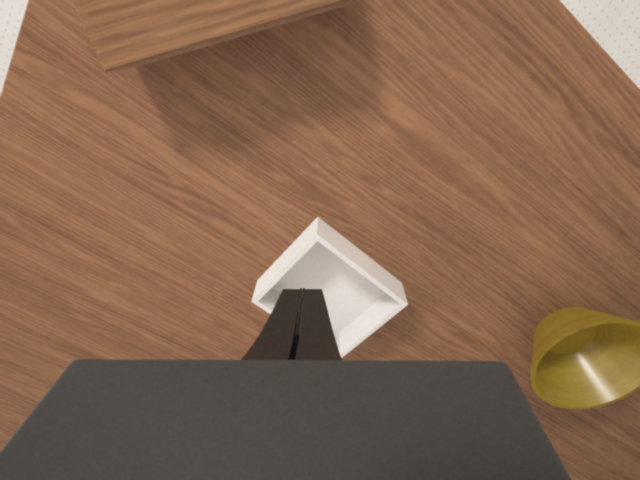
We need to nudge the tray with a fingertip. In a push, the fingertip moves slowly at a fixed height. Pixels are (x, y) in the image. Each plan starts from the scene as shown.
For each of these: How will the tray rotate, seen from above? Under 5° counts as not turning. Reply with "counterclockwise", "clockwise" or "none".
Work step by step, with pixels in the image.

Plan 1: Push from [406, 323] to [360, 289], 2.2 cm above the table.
Center of mass: [329, 288]
Looking along the push, its line passes 2.3 cm right of the center of mass.
Pushing on the right turns it counterclockwise.
Answer: counterclockwise

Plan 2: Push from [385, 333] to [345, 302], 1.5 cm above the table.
Center of mass: [329, 288]
The line of the push goes through the center of mass.
That leaves almost no lever to turn it.
Answer: none

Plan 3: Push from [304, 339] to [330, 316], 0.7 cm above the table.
Center of mass: [329, 288]
Looking along the push, its line passes 2.5 cm right of the center of mass.
Pushing on the right turns it counterclockwise.
Answer: counterclockwise

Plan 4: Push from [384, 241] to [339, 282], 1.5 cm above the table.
Center of mass: [329, 288]
The line of the push goes through the center of mass.
That leaves almost no lever to turn it.
Answer: none

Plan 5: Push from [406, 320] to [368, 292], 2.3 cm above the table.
Center of mass: [329, 288]
Looking along the push, its line passes 2.6 cm right of the center of mass.
Pushing on the right turns it counterclockwise.
Answer: counterclockwise

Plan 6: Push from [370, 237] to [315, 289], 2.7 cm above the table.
Center of mass: [329, 288]
Looking along the push, its line passes 1.5 cm right of the center of mass.
Pushing on the right turns it counterclockwise.
Answer: counterclockwise
